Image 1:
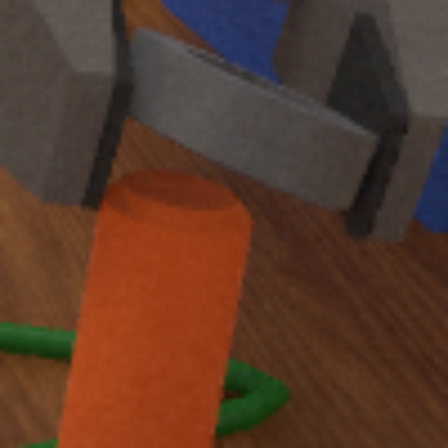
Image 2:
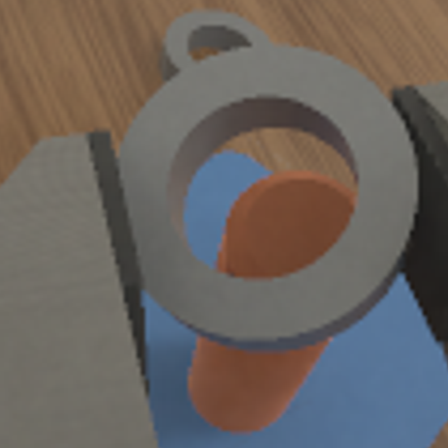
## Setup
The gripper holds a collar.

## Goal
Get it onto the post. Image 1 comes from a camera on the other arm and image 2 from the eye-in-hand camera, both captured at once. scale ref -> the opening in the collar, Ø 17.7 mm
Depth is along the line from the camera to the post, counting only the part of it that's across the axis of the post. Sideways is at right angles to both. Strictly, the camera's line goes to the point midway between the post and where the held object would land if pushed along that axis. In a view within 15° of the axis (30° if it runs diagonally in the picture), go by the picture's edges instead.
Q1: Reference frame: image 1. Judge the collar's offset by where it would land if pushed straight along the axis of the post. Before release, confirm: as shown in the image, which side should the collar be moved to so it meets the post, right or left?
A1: Left
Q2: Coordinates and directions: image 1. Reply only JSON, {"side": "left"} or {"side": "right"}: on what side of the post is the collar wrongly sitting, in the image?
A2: {"side": "right"}
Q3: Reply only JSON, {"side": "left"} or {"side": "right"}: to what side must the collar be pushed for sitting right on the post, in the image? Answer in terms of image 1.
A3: {"side": "left"}
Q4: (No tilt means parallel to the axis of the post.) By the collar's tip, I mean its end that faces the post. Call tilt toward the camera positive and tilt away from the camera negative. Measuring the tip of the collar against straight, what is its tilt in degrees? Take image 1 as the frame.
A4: +10°
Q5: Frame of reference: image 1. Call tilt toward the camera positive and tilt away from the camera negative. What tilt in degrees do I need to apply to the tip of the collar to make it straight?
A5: -10°
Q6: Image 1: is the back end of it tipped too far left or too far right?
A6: right
